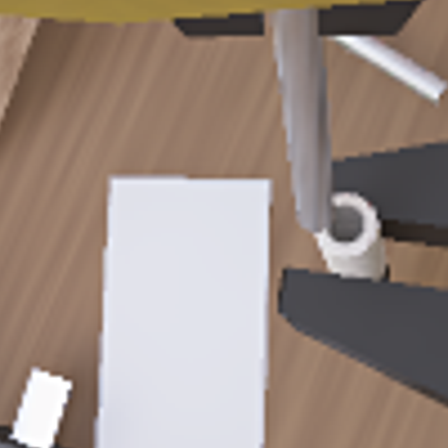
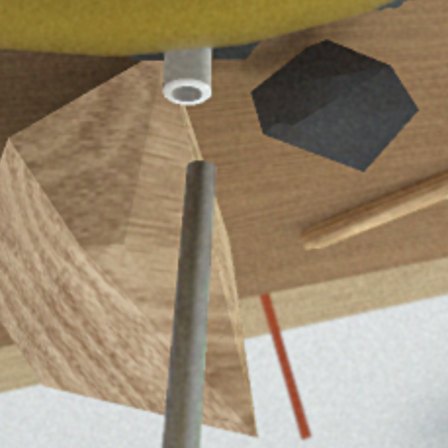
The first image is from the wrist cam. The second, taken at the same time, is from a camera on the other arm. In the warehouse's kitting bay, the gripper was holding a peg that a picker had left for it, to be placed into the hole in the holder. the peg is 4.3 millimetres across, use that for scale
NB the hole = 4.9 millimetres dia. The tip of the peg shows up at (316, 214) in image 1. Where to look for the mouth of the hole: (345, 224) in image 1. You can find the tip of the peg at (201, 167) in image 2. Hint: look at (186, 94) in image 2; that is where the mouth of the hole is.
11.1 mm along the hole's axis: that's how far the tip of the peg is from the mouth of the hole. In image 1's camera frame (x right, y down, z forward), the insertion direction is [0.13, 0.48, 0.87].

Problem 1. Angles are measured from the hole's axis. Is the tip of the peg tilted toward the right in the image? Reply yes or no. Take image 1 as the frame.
no

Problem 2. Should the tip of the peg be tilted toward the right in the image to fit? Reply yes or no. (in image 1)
yes

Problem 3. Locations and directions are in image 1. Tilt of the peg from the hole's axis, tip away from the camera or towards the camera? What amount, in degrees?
towards, 1 degree

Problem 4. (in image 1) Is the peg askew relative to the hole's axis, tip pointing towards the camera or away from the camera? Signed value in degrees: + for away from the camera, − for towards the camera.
-1

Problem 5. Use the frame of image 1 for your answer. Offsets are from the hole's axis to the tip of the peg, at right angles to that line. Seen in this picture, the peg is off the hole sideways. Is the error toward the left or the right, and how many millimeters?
Toward the left, 2.8 mm

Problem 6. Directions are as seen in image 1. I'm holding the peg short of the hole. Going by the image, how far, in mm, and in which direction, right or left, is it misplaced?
2.8 mm, left
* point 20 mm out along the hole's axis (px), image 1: (329, 174)
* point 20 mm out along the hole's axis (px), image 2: (184, 224)
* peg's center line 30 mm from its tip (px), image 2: (183, 409)
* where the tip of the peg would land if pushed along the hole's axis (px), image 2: (201, 100)
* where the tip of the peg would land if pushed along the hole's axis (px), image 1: (326, 239)

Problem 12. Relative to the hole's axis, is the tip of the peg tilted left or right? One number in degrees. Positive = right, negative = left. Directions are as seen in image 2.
4

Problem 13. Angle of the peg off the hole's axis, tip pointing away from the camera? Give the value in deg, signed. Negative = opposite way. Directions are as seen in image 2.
3
